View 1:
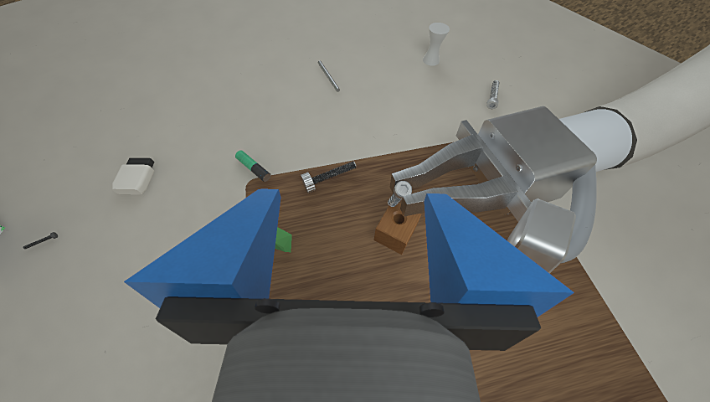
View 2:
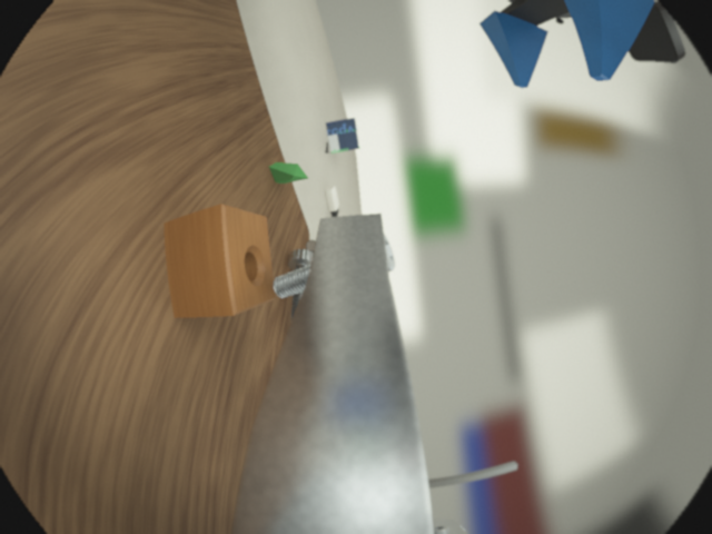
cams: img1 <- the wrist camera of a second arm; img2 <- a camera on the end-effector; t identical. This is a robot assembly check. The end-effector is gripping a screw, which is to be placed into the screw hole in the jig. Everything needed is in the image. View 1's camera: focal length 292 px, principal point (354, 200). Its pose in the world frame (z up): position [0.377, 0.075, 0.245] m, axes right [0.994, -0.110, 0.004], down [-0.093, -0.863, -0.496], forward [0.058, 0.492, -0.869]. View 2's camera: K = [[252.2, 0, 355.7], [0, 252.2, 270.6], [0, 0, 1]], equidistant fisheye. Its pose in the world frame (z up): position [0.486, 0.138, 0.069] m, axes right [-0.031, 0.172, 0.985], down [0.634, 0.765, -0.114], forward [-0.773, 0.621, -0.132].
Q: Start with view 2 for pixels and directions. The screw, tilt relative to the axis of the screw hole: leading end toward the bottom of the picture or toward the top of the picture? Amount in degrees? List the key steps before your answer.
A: Leading end at (279, 287)
30 mm back along its center line: (354, 261)
If it were straight, that would be at (362, 278)
The difference has a component of 18.0 px toward the top of the picture
At about 3.13 px/mm, that's 18.0 / 3.13 = 5.8 mm
Its back end leans asin(5.8 / 30) = 11° that way, so its leading end points toward the bottom of the picture
Answer: down, 11 deg
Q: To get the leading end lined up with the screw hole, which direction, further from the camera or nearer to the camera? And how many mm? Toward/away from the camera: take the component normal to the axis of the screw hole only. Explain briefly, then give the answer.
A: View 2: leading end at (279, 287), screw hole at (255, 265)
View 1: leading end at (392, 202), screw hole at (399, 217)
Let g be the gap along the axis, d the offset away from view 2's camera, and s the offset downward in view 2
s ≈ 8.4 mm
In view 2 it looks 7.6 mm out along the axis: 0.86 g + 0.5 d - 0.03 s = 7.6
In view 1 it looks -9.2 mm across the axis (right is positive): -0.98 d + 0.21 s = -9.2
Solving: g = 2.6 mm, d = 11.2 mm
Answer: nearer, 11.2 mm
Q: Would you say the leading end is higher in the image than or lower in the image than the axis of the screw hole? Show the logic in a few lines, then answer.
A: Leading end at (279, 287), screw hole at (255, 265)
Gap along the axis ≈ 2.5 mm
Pushed straight in, it lands at (273, 288)
Its miss has a component of 24.7 px toward the bottom of the picture
Scale that way ≈ 2.93 px/mm
Offset = 24.7 / 2.93 = 8.4 mm
Answer: lower
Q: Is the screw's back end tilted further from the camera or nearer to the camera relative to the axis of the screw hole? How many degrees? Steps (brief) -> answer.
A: If it were straight, the screw would be seen about 65° from end-on
It's seen about 53° from end-on
Its back end leans 65 - 53 = 12° nearer to the camera, so its leading end points further from the camera
Answer: nearer, 12 deg
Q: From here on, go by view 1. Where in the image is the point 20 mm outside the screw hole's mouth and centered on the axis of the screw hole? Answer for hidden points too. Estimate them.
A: (402, 206)
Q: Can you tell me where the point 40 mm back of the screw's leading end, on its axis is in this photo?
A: (403, 189)
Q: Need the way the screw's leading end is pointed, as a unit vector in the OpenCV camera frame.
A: [-0.07, 0.24, 0.97]
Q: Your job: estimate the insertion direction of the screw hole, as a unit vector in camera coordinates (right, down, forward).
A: [0.00, 0.50, 0.87]
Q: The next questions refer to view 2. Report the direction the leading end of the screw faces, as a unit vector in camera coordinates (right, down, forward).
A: [-0.90, 0.29, 0.33]
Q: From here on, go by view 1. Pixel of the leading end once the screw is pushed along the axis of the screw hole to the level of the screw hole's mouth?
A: (392, 204)
